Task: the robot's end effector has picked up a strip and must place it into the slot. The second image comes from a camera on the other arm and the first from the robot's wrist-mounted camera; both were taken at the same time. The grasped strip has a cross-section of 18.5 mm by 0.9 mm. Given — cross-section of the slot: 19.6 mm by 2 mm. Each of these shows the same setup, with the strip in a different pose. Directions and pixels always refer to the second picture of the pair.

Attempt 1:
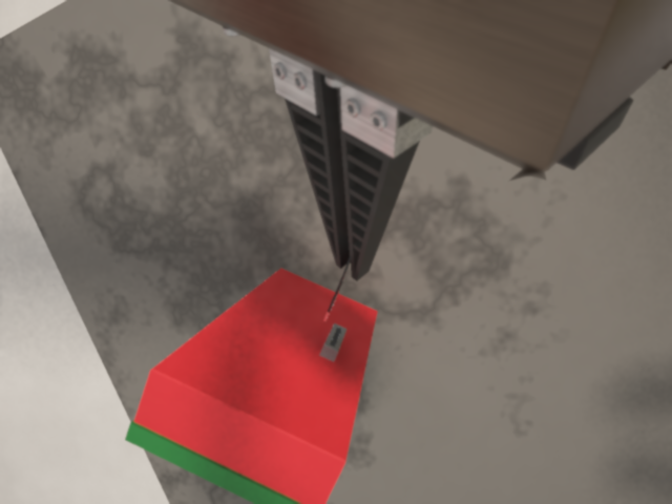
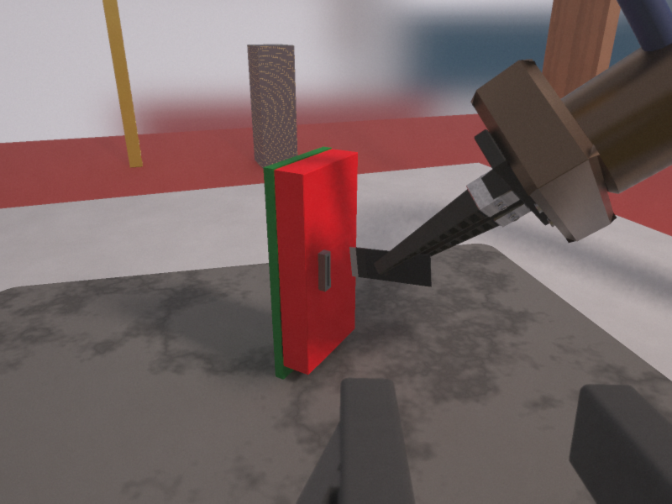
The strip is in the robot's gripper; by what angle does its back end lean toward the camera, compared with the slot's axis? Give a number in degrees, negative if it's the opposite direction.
2

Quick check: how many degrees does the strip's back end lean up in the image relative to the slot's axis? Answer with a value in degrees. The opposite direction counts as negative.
6

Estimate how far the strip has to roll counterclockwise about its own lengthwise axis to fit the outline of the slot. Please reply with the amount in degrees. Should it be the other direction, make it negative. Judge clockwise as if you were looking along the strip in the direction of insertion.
-1

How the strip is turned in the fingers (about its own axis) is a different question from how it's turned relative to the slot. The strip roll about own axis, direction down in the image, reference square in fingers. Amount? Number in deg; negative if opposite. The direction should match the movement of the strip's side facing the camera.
30

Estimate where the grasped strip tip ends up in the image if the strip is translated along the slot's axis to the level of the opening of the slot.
[333, 257]

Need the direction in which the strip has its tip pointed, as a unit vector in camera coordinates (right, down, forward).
[-0.87, -0.10, 0.49]

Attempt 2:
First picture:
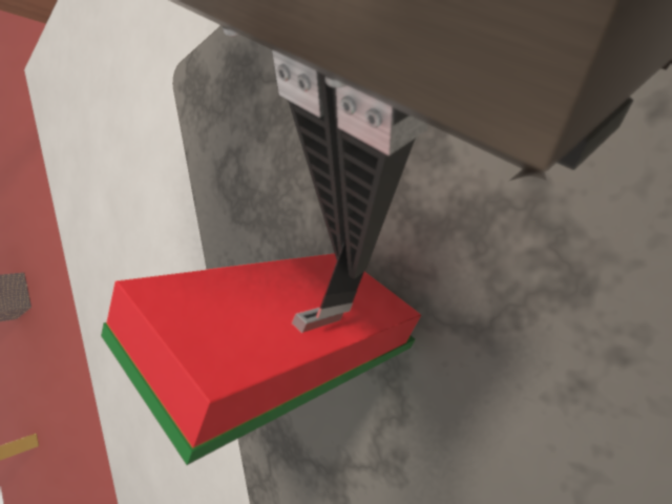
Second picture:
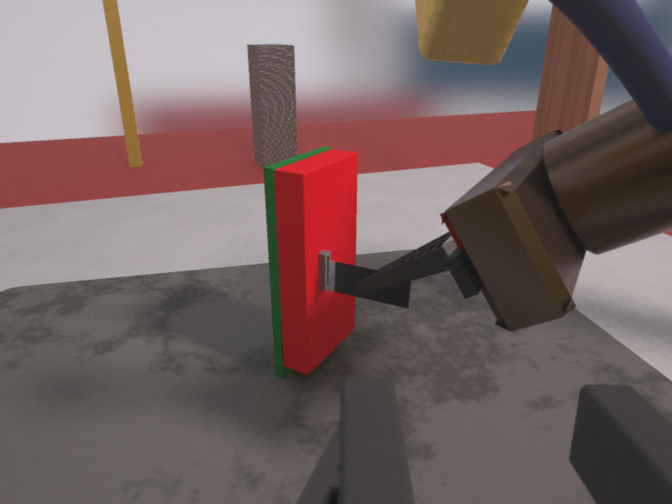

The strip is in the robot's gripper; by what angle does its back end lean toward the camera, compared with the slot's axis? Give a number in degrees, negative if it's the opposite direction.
-5

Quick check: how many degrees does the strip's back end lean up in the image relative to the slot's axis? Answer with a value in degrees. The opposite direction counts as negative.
2

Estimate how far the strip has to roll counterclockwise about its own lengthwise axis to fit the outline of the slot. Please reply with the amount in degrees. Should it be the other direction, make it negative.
4

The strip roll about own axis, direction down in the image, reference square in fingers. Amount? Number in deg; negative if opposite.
-4

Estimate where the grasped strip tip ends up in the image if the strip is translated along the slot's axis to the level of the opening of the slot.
[322, 273]

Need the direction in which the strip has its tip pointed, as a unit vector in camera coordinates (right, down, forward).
[-0.90, -0.18, 0.39]
